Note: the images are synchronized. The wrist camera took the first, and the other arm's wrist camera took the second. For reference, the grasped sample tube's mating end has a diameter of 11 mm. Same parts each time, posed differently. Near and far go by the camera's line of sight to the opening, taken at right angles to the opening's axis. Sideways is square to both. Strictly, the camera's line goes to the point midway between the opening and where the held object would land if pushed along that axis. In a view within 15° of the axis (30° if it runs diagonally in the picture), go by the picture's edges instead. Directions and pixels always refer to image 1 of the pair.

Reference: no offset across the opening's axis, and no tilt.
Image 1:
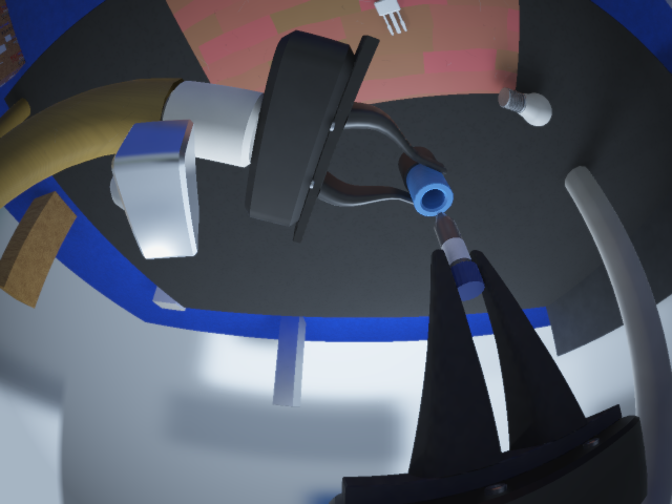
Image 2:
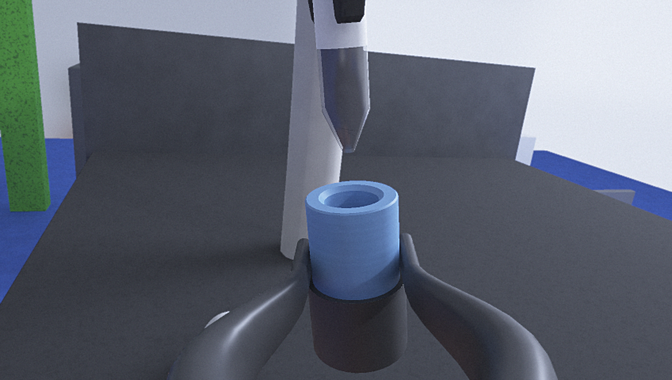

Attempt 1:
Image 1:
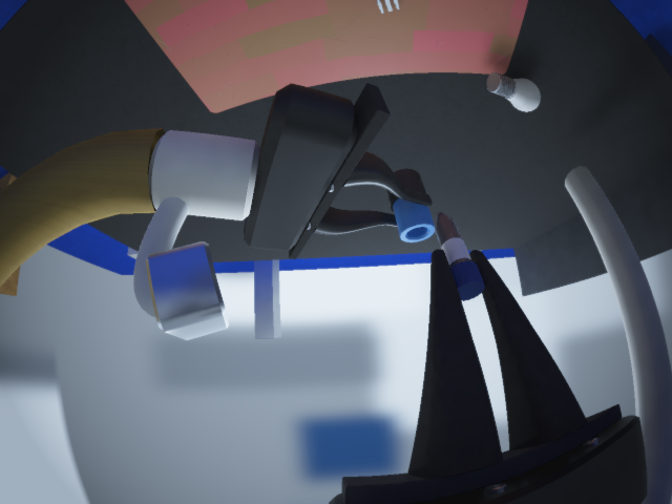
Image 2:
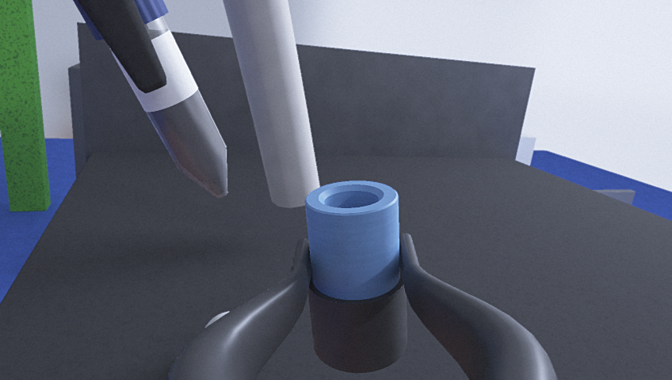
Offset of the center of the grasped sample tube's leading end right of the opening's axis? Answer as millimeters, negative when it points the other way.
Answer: 15

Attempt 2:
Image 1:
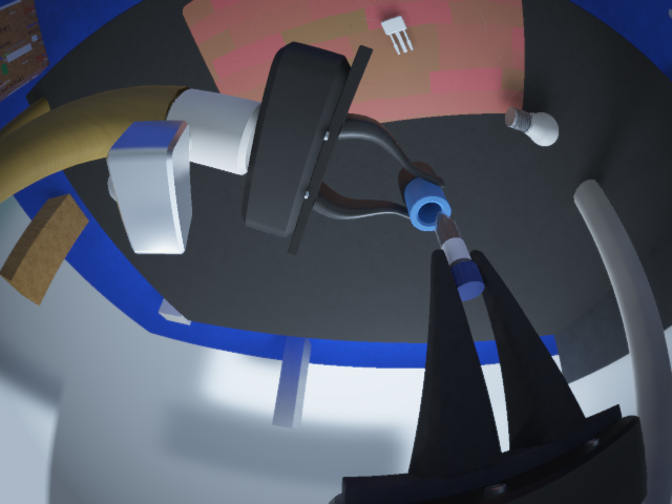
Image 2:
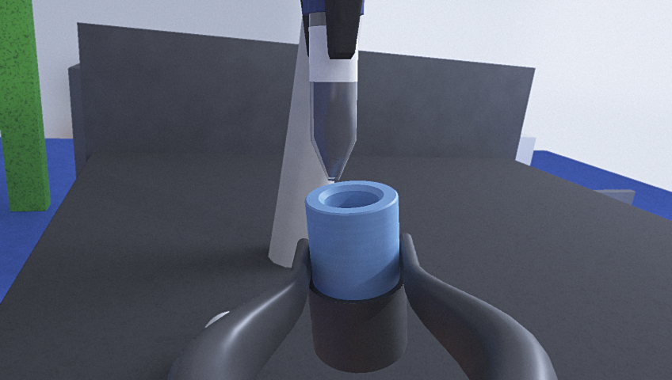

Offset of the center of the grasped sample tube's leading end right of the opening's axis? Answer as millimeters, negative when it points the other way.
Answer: 5

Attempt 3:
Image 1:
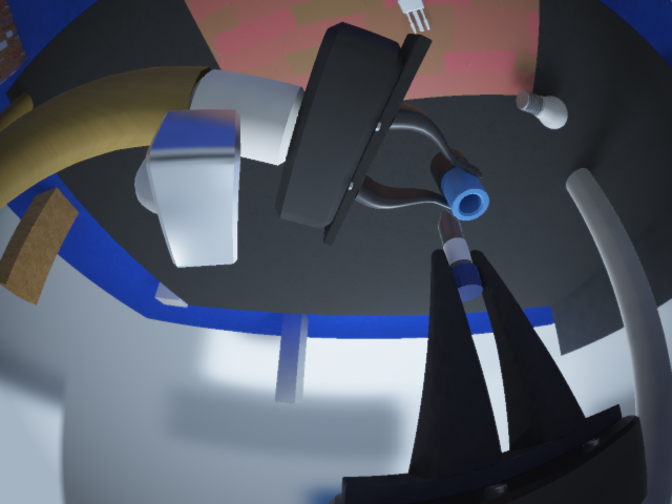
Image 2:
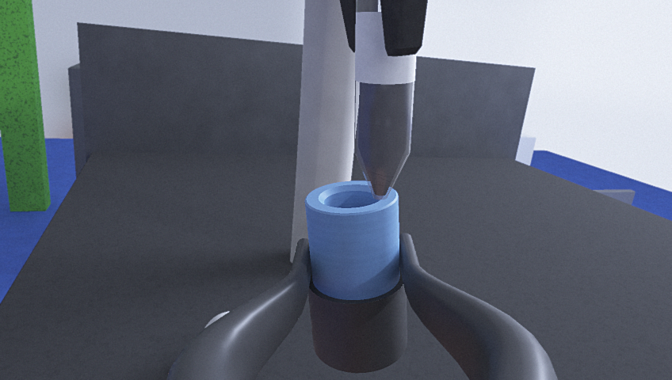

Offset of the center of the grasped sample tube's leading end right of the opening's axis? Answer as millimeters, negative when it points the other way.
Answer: -14
